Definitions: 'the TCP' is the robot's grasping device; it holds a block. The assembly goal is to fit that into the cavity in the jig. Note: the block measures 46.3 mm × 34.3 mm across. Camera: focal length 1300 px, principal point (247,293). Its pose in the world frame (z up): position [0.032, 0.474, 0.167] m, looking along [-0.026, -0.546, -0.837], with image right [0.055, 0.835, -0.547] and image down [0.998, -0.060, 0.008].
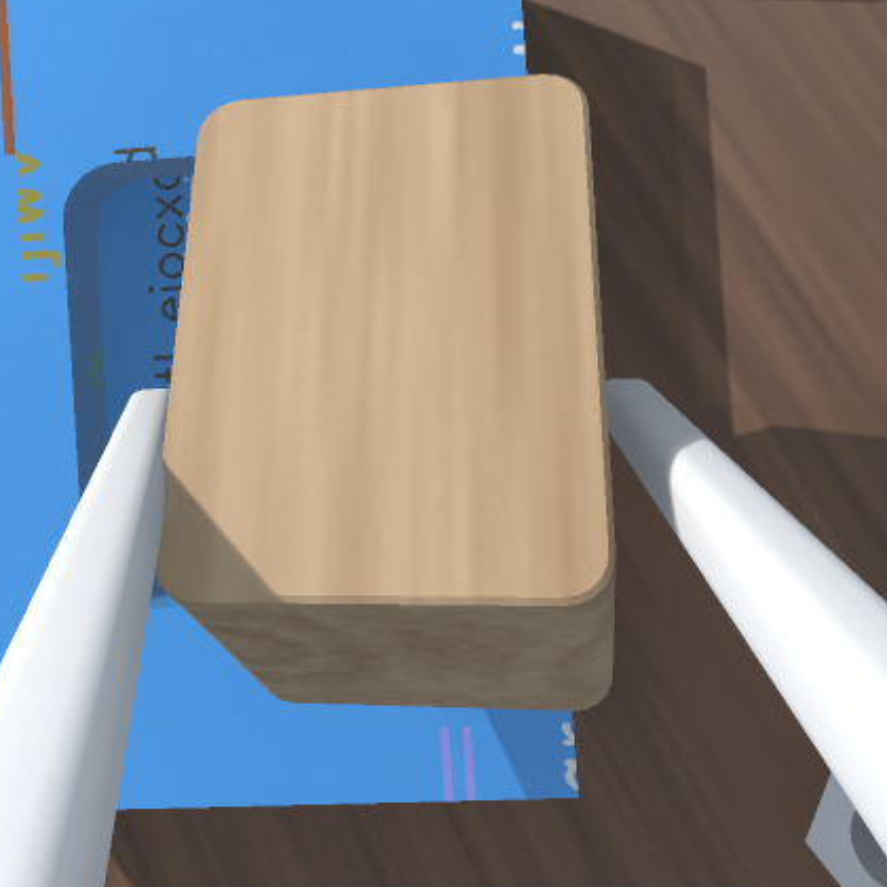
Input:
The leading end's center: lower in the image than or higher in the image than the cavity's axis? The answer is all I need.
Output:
lower

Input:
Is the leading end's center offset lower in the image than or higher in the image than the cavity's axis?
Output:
lower

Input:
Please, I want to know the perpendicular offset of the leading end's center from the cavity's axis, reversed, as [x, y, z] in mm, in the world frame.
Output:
[-11.4, -18.6, 9.4]

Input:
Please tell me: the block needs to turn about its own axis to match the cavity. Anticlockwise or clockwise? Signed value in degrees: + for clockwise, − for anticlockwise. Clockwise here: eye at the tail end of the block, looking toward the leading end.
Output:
-3

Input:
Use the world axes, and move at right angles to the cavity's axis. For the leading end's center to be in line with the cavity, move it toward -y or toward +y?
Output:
-y

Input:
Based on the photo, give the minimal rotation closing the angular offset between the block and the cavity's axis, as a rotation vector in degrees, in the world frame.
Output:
[-7, 24, -12]

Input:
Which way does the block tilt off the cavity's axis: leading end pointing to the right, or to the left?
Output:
right

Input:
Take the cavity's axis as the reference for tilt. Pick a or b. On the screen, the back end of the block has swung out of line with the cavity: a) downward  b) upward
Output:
b

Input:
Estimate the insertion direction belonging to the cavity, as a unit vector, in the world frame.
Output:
[0.00, -0.45, -0.89]
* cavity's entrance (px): (242,377)
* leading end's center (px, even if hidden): (432,480)
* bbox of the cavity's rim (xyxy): [59, 139, 432, 610]
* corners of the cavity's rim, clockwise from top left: (59,166), (401,139), (432,595), (86,610)
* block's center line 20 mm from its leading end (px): (407,403)
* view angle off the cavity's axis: 7°
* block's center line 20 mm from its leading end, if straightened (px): (439,506)
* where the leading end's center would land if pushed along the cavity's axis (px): (428,467)
